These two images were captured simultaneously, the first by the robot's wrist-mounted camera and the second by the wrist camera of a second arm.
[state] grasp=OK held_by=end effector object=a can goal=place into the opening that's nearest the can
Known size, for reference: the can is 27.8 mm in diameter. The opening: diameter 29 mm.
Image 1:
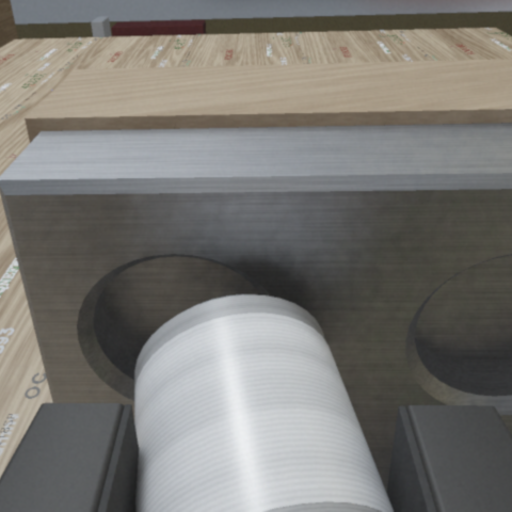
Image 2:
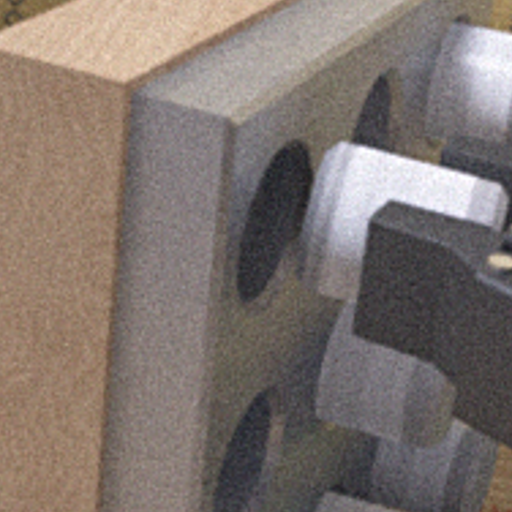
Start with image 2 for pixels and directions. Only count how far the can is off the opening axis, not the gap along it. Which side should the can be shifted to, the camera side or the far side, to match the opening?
The camera side, 6 mm.
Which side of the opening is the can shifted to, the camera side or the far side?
The far side, 6 mm.
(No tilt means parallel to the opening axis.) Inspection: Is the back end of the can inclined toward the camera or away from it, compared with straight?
The back end is inclined 13° away from the camera.
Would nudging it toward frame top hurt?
Yes
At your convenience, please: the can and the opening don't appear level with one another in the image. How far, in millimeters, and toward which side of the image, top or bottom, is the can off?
Toward the top, 4 mm
